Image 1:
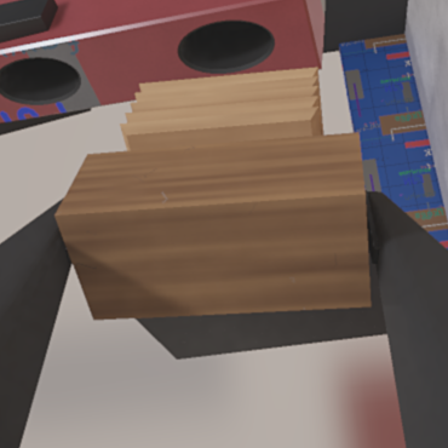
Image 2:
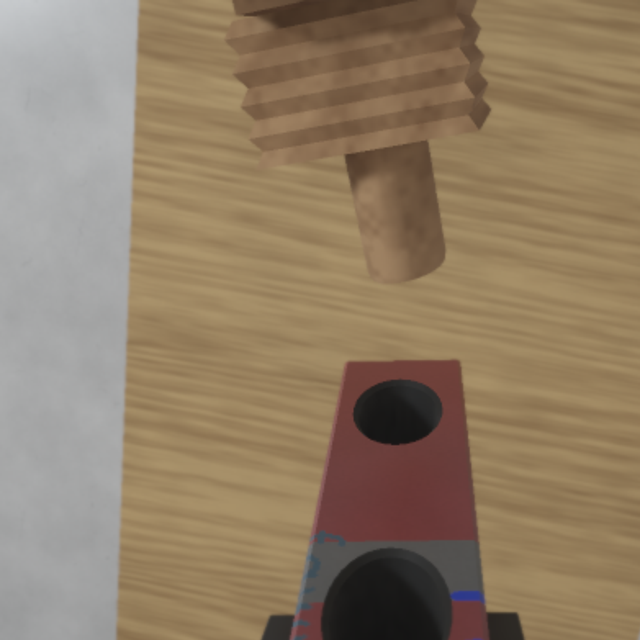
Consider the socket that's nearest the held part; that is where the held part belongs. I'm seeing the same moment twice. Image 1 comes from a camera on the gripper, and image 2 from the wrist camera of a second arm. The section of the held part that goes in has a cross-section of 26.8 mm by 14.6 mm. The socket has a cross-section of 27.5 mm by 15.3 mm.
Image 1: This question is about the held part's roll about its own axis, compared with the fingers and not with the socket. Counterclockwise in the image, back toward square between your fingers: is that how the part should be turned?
No
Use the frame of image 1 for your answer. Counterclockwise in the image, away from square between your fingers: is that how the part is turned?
Yes
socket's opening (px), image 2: (397, 409)
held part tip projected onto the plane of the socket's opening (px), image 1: (256, 49)
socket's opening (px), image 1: (225, 47)
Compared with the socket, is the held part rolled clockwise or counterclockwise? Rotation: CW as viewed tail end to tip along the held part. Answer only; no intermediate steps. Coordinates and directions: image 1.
clockwise
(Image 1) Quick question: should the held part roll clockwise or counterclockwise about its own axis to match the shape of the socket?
counterclockwise
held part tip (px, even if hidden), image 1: (247, 102)
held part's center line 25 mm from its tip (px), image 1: (238, 150)
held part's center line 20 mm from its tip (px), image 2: (388, 154)
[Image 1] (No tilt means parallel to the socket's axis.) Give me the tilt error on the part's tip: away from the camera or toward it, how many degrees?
Away from the camera, 10°
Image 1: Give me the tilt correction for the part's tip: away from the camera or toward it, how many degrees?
Toward the camera, 10°
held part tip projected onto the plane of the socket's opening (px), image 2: (411, 391)
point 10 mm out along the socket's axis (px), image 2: (396, 361)
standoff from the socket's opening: 26 mm
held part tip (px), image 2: (408, 265)
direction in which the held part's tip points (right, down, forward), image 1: [0.06, -0.58, 0.81]
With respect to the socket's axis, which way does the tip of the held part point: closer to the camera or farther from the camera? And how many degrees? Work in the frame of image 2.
4° closer
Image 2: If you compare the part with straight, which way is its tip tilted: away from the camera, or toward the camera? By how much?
Toward the camera, 4 degrees
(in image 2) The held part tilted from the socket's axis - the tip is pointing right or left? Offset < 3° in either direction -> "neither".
right
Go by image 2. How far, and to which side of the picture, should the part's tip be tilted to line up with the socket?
9° to the left
